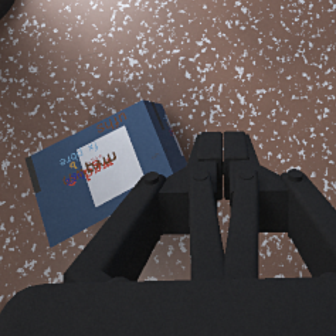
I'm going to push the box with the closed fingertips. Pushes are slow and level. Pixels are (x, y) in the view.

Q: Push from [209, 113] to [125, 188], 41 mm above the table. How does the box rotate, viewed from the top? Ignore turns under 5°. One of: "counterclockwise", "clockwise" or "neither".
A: clockwise
